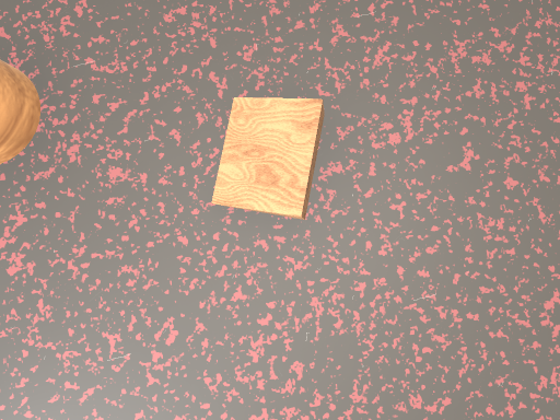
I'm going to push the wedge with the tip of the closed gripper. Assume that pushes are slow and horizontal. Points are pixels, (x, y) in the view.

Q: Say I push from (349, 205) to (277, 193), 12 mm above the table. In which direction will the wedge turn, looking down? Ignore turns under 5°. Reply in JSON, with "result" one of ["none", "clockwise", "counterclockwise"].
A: {"result": "clockwise"}
